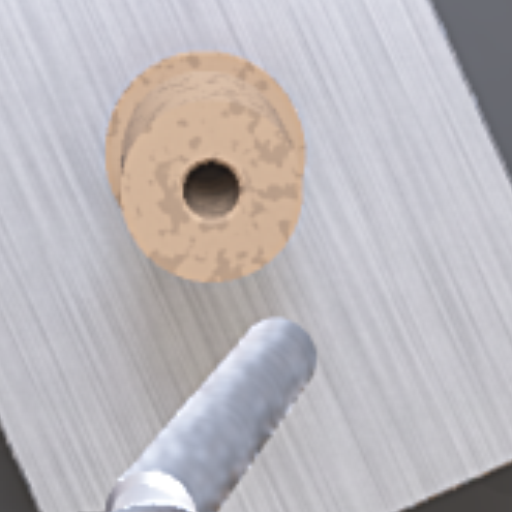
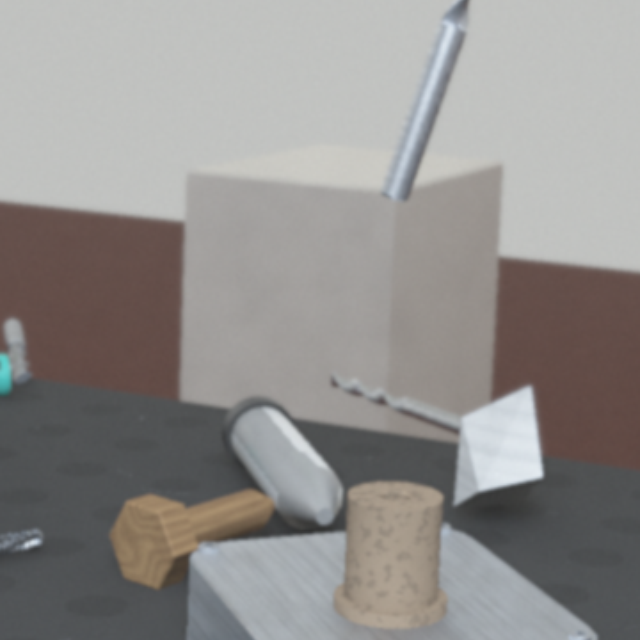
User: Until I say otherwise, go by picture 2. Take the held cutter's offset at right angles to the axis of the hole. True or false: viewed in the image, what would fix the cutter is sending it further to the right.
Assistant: True
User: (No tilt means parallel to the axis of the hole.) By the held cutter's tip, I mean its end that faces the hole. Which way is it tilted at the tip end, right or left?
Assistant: left
